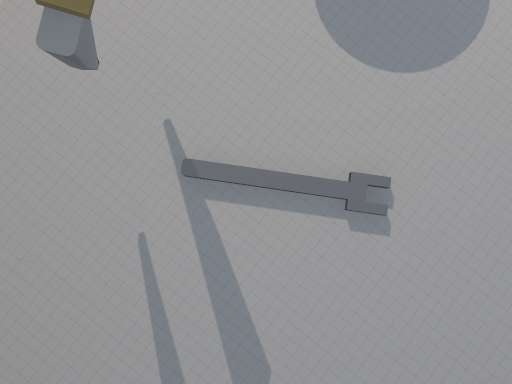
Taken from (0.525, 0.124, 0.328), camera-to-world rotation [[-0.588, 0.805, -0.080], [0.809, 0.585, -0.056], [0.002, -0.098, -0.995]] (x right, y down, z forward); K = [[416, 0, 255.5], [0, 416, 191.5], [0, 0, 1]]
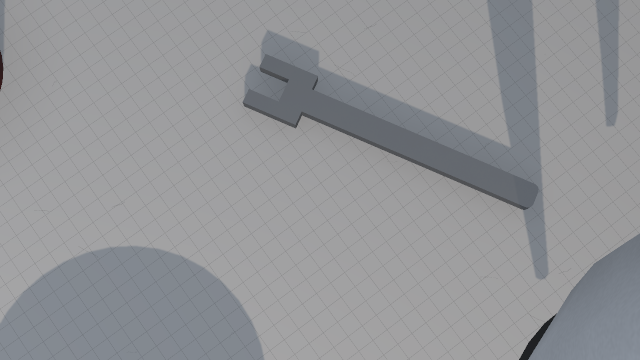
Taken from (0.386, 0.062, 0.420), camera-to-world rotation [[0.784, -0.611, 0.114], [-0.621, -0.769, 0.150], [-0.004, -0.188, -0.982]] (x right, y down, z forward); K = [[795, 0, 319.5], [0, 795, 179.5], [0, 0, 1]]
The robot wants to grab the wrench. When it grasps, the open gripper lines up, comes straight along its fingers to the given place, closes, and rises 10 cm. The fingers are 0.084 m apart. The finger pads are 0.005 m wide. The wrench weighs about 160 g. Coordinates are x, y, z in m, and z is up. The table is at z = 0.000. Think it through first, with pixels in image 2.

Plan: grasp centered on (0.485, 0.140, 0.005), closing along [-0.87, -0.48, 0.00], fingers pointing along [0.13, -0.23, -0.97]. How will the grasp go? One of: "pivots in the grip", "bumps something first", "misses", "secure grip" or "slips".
Open fingertips: (346, 172) and (404, 34)
Their height above the table: 0.005 m
Way in: clear.
The fingers overlap it by 0.003 m from their tips.
Width at the pads: 0.013 m
Once gripped, the pads press on it about 5° from head-on.
Weight: about 160 g
Center of mass: (379, 133)
The pads can hold that.
Answer: secure grip
